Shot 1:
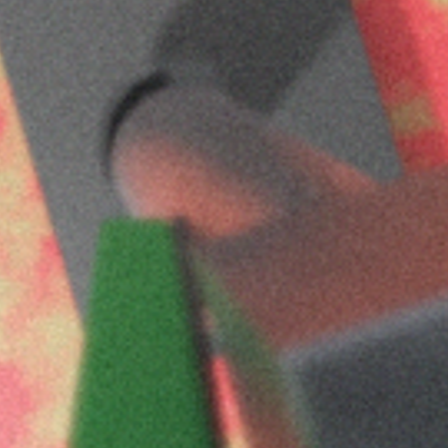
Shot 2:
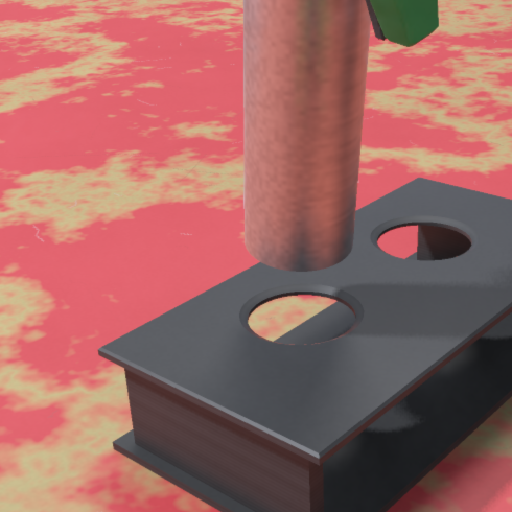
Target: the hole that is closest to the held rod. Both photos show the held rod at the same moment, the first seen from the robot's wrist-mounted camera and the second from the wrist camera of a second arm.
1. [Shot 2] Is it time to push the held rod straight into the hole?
Not yet. Tilt the held rod's back end 3.4° left and 8.3° away from the camera, pivoting on its tip. Then slide it straight in.
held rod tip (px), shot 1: (186, 160)
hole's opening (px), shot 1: (178, 140)
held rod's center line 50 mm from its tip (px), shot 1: (353, 313)
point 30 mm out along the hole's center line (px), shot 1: (199, 191)
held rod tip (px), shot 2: (298, 240)
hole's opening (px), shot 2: (301, 312)
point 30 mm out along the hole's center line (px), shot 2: (295, 137)
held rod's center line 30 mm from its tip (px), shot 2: (305, 58)
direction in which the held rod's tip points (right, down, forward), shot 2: [-0.02, 0.79, 0.61]
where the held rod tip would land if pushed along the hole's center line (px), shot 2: (301, 312)
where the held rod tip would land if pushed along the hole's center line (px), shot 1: (178, 141)
